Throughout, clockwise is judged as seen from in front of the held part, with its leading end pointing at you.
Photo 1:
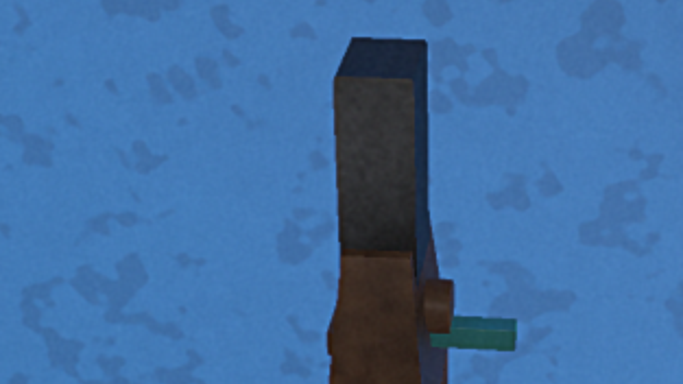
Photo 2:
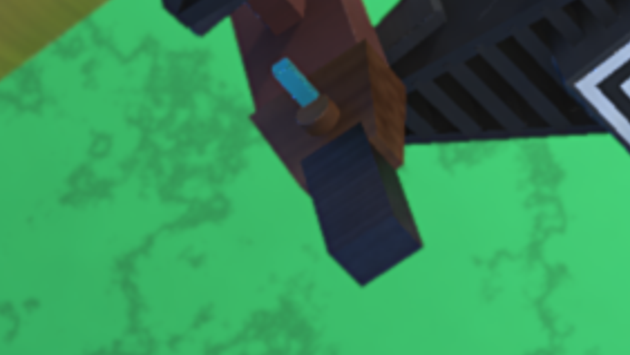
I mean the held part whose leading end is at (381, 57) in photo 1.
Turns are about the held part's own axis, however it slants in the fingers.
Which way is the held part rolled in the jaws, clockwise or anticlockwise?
clockwise
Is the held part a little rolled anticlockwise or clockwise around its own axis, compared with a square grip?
clockwise
